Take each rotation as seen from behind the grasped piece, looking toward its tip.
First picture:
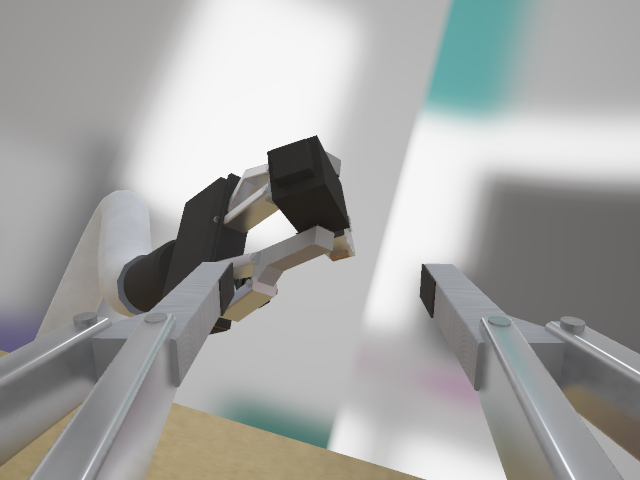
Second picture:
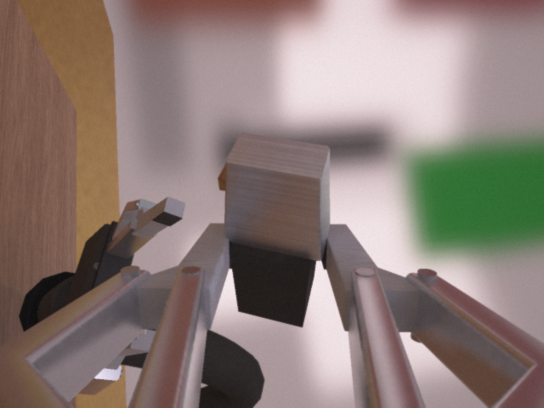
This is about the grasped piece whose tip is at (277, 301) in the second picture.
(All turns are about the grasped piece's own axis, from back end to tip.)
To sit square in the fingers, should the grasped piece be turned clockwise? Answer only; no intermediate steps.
no
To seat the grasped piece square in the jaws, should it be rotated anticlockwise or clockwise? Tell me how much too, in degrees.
anticlockwise, 14°
